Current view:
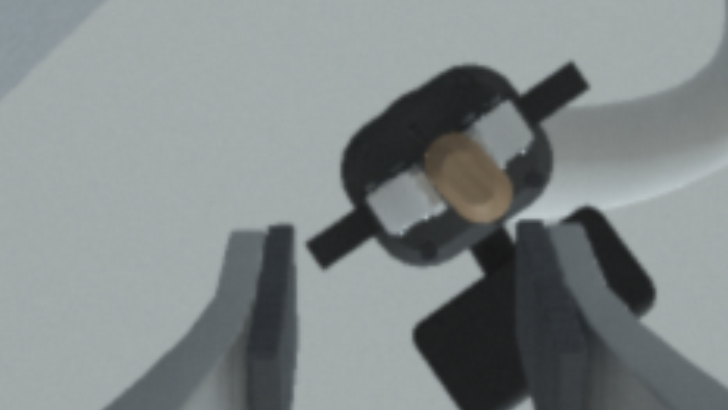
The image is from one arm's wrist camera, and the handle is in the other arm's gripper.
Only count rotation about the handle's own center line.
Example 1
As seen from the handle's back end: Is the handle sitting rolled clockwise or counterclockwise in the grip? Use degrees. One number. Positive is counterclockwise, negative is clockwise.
-8.5
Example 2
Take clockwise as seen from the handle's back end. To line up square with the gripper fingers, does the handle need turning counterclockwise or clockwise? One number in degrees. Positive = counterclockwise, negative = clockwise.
8.5
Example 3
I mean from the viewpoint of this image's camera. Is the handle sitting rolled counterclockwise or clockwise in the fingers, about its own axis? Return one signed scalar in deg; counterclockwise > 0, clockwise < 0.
8.5
